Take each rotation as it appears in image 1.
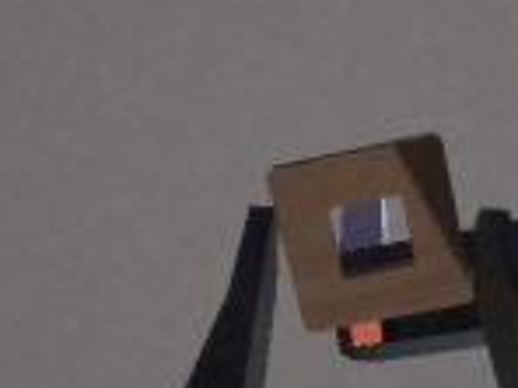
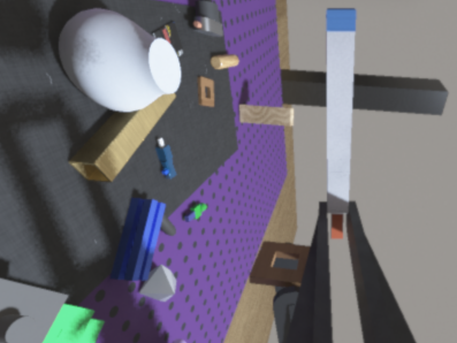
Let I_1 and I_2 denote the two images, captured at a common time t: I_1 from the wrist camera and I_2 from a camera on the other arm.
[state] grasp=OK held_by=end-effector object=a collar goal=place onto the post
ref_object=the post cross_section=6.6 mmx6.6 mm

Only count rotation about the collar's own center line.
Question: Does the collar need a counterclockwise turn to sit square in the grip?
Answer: no
